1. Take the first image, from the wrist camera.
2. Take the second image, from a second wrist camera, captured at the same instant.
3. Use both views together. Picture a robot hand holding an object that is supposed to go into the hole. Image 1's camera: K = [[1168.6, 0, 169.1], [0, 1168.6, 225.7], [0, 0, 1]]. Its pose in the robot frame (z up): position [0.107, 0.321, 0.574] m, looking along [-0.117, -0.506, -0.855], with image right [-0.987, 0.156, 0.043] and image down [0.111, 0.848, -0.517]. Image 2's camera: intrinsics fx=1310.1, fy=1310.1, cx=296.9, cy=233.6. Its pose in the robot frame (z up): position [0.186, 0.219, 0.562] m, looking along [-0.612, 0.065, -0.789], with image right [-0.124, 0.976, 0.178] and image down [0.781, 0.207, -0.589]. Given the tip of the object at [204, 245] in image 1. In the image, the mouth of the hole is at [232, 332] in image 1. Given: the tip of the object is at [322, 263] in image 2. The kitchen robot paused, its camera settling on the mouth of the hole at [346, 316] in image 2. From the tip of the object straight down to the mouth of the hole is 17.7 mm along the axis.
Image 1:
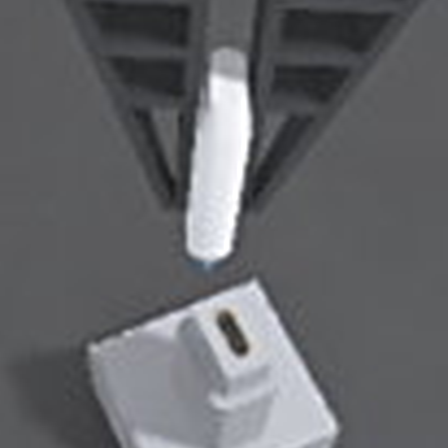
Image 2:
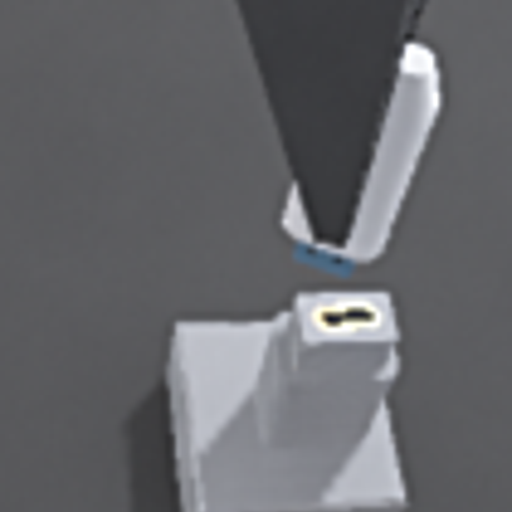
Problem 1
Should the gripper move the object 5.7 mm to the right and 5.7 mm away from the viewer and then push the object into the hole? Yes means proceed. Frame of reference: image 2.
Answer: No. Turn the object 26° anticlockwise, as seen from its upper end. Then make that move, and slide it straight in.
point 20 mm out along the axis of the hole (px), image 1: [244, 272]
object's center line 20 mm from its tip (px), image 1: [214, 171]
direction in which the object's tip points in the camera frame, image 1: [-0.04, 0.52, 0.85]
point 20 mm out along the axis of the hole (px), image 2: [377, 237]
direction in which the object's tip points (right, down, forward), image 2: [-0.18, 0.59, 0.79]
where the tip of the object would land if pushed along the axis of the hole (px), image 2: [299, 333]
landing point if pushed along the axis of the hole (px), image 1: [197, 300]

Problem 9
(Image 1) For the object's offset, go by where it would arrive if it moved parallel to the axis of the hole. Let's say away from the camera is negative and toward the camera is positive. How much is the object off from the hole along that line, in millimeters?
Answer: -4.8 mm

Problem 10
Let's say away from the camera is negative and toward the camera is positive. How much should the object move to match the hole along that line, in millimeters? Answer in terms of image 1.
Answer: +4.8 mm
